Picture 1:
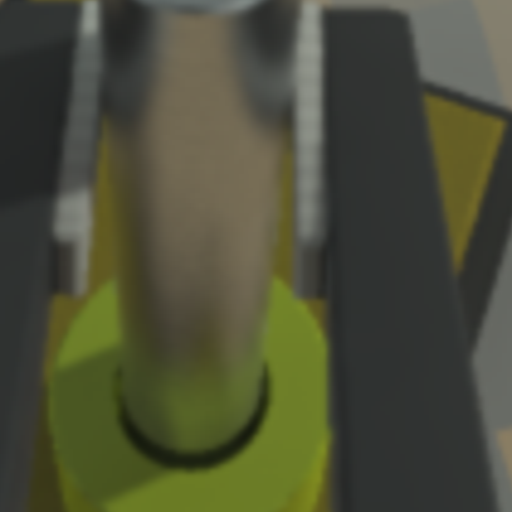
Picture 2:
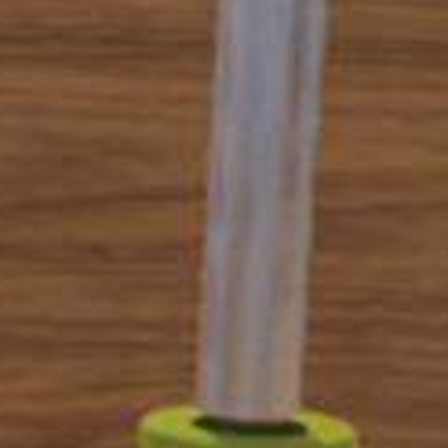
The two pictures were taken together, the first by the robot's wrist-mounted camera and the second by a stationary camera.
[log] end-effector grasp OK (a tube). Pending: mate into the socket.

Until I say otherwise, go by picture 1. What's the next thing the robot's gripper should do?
It's lined up and straight, so push it straight in.
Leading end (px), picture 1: [191, 379]
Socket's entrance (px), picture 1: [192, 389]
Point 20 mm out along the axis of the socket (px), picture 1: [192, 324]
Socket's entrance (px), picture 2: [249, 425]
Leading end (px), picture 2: [247, 410]
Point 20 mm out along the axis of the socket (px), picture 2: [258, 276]
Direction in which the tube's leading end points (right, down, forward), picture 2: [-0.06, 0.96, 0.28]
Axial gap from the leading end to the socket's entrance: 2 mm
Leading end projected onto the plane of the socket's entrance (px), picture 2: [246, 425]
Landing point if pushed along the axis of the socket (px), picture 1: [191, 385]
